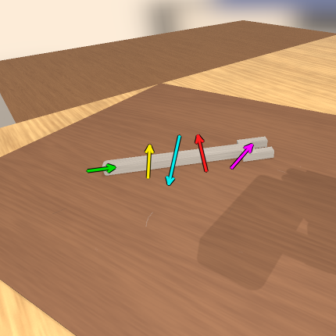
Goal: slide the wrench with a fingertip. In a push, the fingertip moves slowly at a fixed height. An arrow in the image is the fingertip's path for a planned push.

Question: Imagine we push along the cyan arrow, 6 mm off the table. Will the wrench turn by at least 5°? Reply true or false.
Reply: true
